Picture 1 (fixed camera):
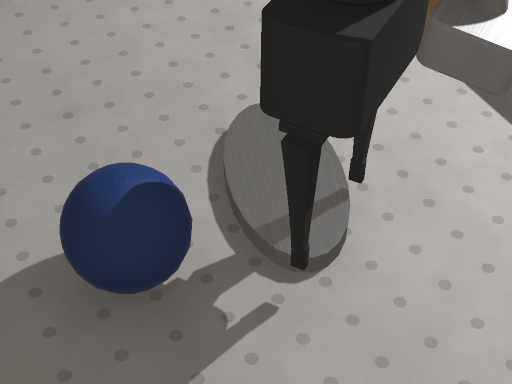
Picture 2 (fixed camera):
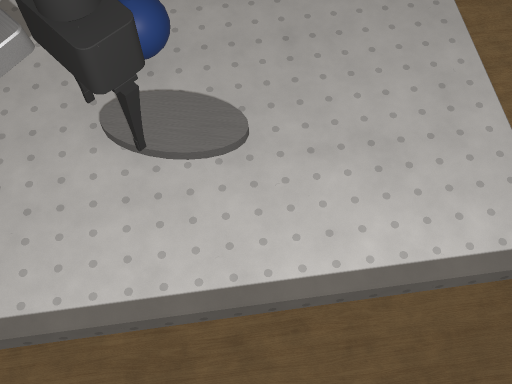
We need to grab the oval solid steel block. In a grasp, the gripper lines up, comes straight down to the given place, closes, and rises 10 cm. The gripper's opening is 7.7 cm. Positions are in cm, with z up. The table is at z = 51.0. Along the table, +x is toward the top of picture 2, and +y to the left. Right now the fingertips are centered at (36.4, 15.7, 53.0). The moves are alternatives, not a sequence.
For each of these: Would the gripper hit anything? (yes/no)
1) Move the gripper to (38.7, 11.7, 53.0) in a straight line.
no
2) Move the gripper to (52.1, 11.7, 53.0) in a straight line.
yes
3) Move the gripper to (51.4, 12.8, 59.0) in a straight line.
yes
